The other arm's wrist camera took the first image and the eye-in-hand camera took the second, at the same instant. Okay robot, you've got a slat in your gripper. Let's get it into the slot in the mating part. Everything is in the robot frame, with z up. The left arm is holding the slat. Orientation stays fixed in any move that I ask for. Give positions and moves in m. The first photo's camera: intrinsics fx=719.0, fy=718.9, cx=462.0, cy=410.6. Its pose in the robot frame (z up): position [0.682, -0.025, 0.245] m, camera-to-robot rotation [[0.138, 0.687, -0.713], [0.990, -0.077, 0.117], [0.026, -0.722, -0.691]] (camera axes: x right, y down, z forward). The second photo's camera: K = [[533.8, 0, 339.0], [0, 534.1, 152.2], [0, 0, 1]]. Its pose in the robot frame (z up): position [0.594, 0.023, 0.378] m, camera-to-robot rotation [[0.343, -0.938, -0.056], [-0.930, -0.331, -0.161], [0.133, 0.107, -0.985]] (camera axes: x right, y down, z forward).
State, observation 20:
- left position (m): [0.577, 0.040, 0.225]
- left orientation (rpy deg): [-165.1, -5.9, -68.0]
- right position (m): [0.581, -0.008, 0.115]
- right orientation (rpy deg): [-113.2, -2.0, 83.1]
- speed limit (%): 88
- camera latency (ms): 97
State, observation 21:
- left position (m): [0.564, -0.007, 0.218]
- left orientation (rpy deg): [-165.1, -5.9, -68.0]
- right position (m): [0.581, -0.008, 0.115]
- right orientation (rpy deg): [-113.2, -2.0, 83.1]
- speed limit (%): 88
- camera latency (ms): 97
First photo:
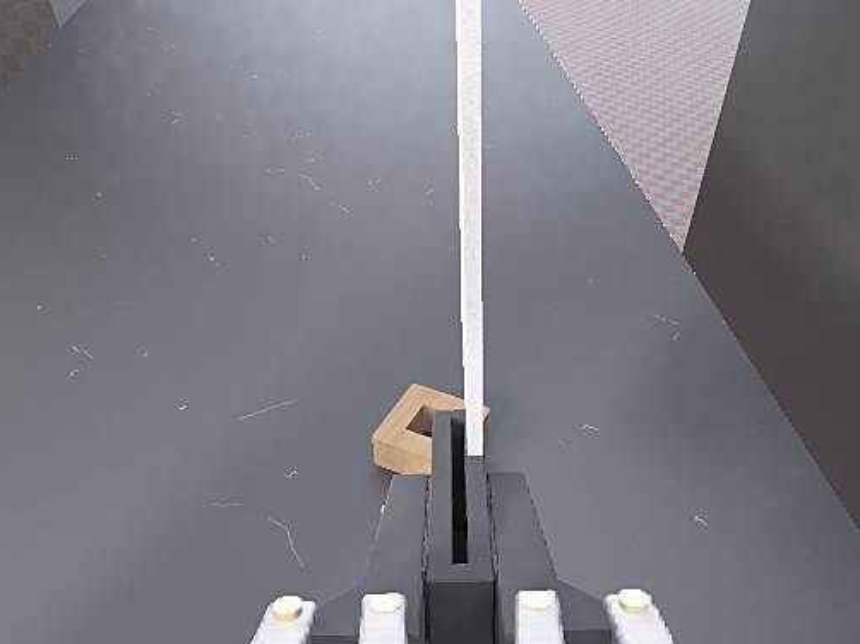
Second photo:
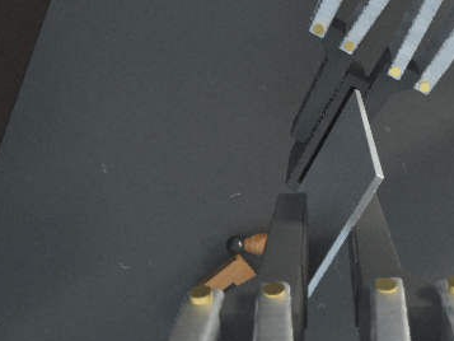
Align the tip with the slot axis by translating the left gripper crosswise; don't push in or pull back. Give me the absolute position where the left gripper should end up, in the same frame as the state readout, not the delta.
[0.559, -0.009, 0.217]
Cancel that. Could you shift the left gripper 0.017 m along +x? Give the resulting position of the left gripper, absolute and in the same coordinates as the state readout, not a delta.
[0.581, -0.007, 0.218]
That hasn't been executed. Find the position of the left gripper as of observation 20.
[0.577, 0.040, 0.225]
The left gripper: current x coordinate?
0.564
